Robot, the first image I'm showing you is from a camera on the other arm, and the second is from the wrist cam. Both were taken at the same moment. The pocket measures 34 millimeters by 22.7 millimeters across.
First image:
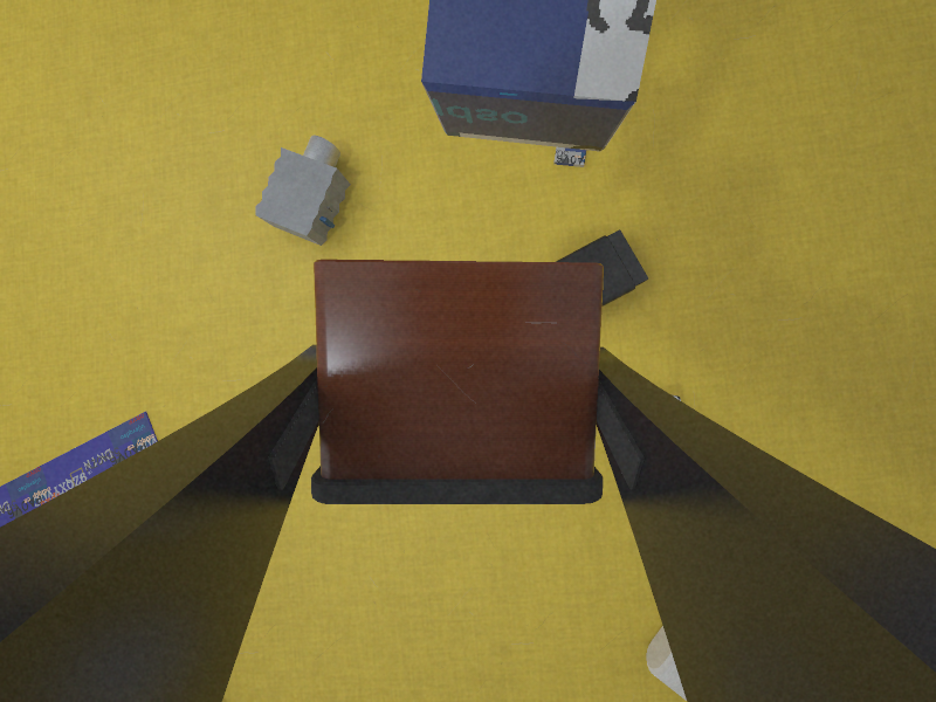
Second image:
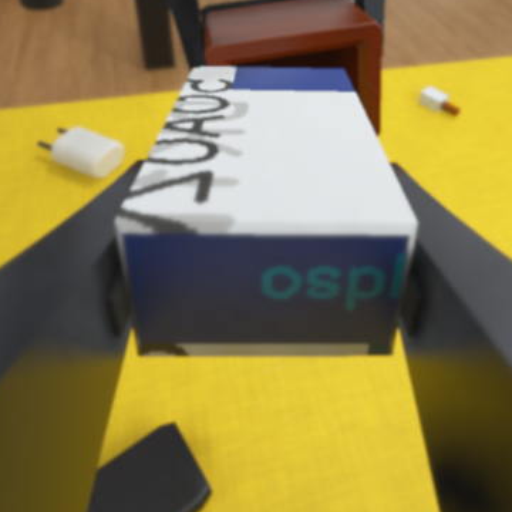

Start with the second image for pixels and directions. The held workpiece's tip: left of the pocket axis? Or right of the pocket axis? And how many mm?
left, 8.1 mm
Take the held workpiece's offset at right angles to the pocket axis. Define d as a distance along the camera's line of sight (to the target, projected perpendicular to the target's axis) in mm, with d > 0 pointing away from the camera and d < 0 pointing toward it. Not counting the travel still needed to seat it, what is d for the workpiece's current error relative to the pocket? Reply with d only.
-11.2
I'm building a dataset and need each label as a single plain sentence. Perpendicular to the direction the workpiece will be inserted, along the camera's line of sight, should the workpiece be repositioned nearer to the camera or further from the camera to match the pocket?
It should be repositioned further from the camera.
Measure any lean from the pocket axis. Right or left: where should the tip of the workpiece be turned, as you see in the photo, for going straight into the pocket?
left
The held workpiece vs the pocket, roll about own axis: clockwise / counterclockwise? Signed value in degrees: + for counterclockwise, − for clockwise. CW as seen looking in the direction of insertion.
-7.7
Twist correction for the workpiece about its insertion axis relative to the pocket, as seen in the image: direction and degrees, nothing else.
counterclockwise 7.7°
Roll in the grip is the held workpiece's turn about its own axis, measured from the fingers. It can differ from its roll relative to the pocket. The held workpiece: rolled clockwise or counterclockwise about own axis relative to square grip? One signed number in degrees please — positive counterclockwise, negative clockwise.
0.0
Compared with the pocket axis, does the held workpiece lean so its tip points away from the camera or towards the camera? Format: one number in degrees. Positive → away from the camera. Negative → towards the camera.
6.2
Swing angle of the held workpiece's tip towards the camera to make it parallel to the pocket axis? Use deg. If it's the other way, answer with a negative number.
6.2
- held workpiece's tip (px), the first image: (523,124)
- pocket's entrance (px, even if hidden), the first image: (459,271)
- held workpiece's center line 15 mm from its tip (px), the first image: (538,23)
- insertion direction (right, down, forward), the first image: [-0.01, 0.99, 0.11]
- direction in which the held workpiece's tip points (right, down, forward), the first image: [-0.14, 0.97, 0.19]
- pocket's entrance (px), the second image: (300,97)
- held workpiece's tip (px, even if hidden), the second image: (269,110)
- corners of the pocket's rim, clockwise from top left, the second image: (231,67), (360,47), (361,124), (244,143)
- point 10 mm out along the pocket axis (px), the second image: (307,113)
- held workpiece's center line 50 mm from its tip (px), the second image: (267,260)
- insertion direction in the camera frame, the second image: [-0.16, -0.51, 0.85]
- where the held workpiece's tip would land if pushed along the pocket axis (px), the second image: (257,72)
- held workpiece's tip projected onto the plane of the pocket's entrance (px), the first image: (520,267)
